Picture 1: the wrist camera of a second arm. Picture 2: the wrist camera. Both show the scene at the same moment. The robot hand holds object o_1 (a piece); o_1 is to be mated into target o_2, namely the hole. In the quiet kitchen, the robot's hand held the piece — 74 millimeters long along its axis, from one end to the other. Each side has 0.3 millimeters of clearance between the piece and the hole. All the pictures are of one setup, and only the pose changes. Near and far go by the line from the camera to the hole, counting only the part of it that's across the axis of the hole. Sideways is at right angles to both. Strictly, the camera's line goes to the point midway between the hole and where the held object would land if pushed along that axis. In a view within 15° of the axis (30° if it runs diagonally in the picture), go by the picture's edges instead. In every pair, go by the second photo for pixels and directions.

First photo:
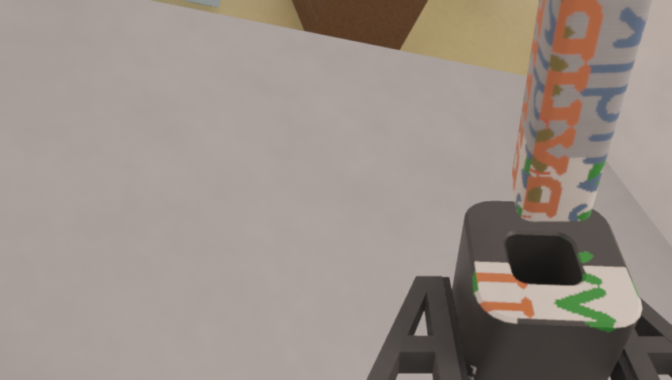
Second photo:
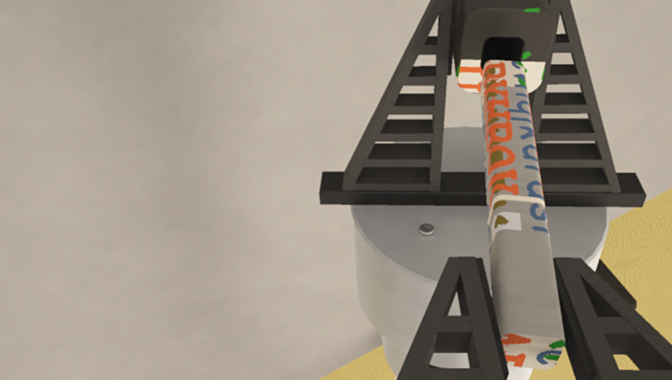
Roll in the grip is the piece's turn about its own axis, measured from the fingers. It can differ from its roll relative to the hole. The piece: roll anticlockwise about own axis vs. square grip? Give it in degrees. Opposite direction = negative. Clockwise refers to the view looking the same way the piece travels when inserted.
0
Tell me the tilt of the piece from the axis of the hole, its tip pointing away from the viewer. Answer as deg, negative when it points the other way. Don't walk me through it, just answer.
-1
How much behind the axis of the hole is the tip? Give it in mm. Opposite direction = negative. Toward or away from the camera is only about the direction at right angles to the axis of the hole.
-1.0
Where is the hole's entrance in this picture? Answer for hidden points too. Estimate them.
(501, 55)
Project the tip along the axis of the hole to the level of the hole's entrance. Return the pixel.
(496, 54)
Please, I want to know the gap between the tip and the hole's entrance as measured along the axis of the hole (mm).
11.1

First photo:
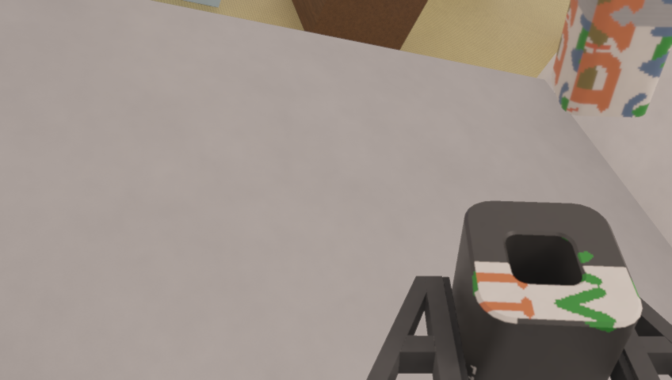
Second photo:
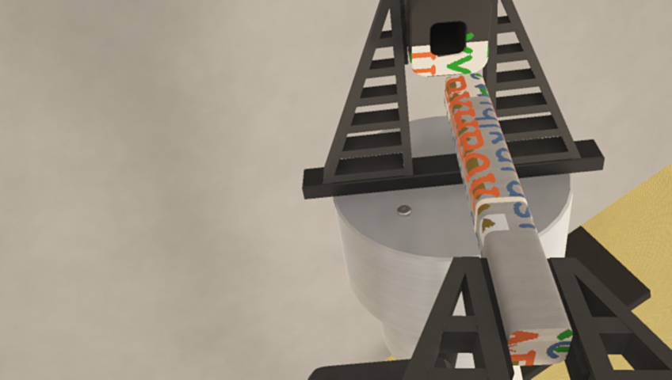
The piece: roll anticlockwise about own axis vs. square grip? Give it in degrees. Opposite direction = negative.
5
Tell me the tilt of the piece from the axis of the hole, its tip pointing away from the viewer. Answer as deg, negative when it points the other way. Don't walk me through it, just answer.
0
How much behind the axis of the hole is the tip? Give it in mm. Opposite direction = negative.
0.2
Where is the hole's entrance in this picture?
(447, 39)
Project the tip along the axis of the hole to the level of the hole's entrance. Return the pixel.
(448, 39)
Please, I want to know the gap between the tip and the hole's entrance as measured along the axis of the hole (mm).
27.2

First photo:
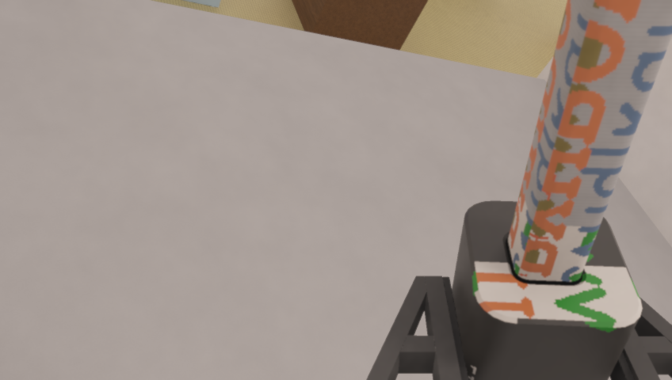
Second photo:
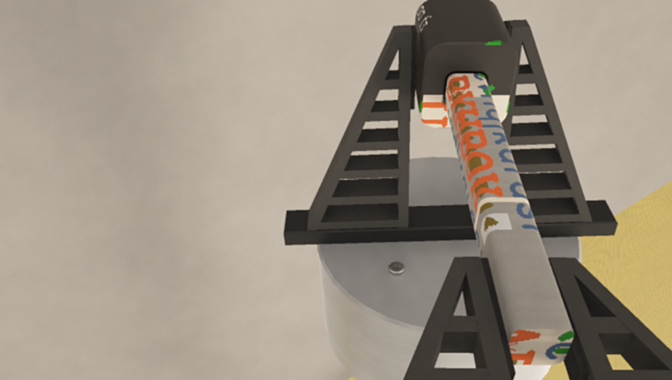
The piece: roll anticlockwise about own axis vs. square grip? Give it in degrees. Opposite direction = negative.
0
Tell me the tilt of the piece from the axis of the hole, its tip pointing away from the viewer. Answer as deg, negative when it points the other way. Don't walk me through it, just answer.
0
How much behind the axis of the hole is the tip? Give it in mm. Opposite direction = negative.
0.0
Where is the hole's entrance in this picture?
(464, 90)
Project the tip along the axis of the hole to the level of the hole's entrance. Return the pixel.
(464, 90)
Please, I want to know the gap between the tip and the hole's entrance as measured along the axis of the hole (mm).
0.1

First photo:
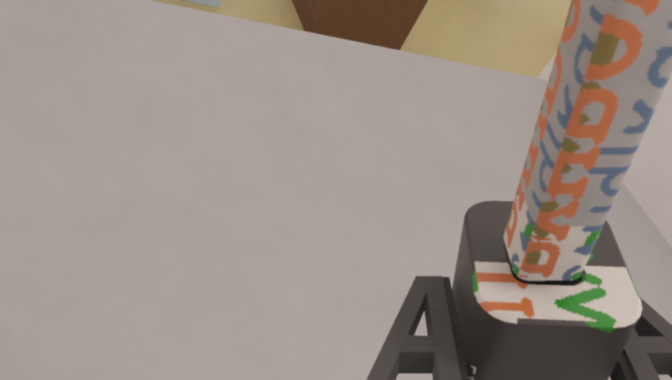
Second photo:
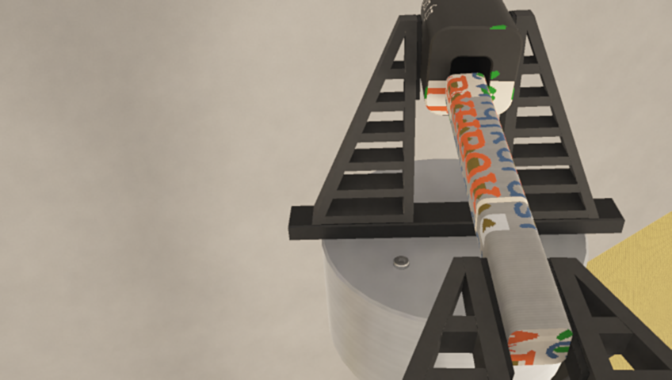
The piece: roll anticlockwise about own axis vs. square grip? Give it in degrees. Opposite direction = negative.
5
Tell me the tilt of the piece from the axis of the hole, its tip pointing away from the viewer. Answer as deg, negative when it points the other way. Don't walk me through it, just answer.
-3
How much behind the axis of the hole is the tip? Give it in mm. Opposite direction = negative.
1.7
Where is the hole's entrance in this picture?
(469, 75)
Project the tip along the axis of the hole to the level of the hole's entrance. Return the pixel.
(462, 84)
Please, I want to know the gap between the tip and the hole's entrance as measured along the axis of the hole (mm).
3.1
